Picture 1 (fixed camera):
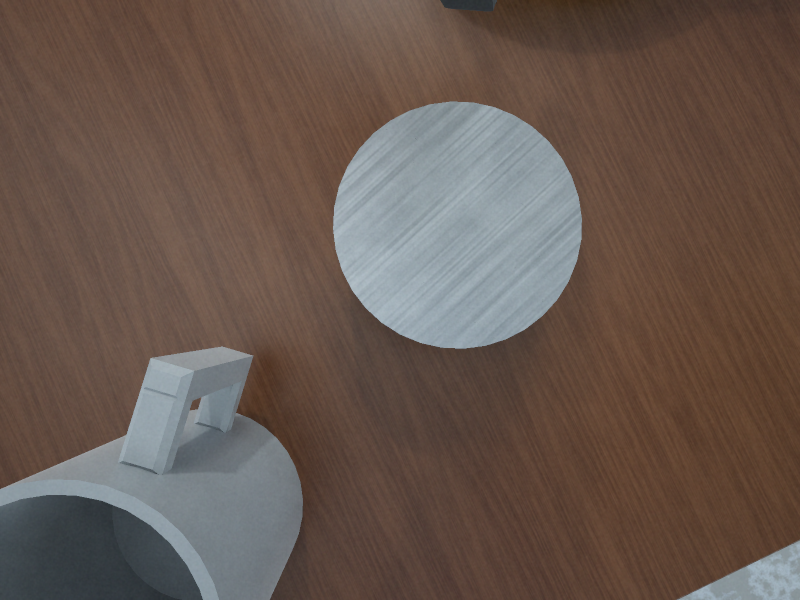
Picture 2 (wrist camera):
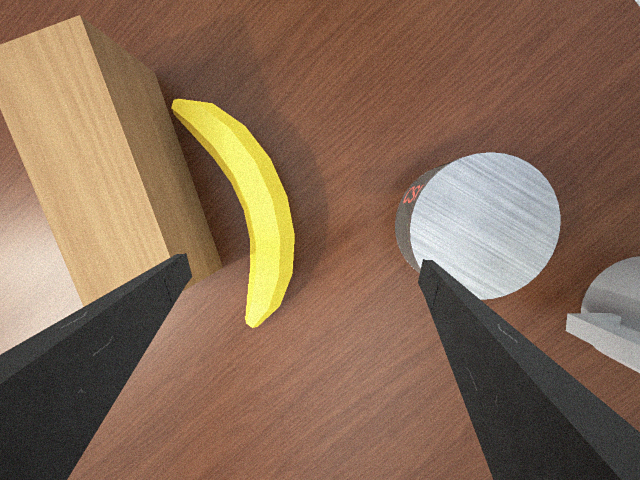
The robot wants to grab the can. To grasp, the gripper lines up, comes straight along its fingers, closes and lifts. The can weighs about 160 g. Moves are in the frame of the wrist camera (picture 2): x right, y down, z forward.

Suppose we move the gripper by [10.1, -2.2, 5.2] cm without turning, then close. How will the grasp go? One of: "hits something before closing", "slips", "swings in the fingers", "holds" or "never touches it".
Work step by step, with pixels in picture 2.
Open fingertips: [384, 223] and [548, 226]
Their height above the table: 1.7 cm
Way in: clear.
The fingers overlap it by 2.2 cm from their tips.
Width at the pads: 8.4 cm
Once gripped, the pads press on it head-on.
Weight: about 160 g
Center of mass: [468, 226]
The pads can hold that.
Answer: holds

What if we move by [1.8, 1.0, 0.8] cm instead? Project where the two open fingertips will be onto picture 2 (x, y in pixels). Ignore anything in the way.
[234, 283] and [451, 288]

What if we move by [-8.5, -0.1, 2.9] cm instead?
[63, 258] and [246, 263]

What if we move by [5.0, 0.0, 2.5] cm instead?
[302, 260] and [495, 265]

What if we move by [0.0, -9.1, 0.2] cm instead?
[191, 67] and [418, 69]
